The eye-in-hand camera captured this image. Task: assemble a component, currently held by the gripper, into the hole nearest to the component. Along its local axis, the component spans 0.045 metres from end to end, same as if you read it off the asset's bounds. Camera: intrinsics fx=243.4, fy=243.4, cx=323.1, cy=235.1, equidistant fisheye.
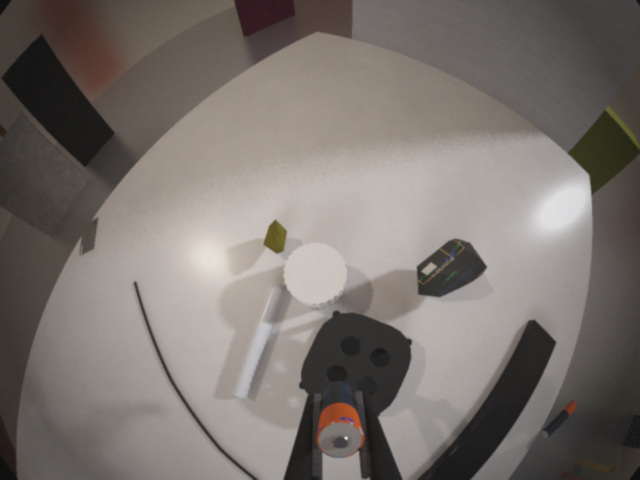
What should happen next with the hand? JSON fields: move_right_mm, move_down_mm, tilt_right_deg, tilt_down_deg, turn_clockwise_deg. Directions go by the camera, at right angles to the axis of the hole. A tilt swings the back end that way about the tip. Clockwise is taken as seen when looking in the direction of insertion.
{"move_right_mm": 0.0, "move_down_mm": 0.0, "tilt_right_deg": 0, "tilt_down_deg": 0, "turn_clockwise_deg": 0}
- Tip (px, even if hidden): (337, 393)
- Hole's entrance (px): (336, 375)
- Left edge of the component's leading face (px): (324, 393)
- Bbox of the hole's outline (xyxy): [326, 365, 347, 384]
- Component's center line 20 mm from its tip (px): (338, 408)
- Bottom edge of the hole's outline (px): (336, 384)
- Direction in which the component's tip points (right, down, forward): [0.04, 0.37, 0.93]

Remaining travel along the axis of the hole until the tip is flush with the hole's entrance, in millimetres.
Unclear when looking along the axis: probably 33 to 48 mm. A look from the side would help.
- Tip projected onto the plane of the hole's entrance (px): (336, 375)
